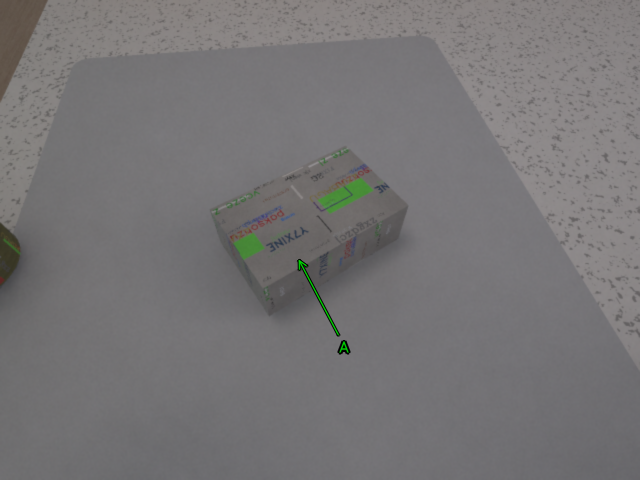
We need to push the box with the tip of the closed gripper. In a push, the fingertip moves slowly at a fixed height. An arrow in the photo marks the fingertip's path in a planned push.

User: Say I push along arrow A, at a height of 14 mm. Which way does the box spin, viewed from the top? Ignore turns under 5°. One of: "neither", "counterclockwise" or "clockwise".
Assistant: clockwise
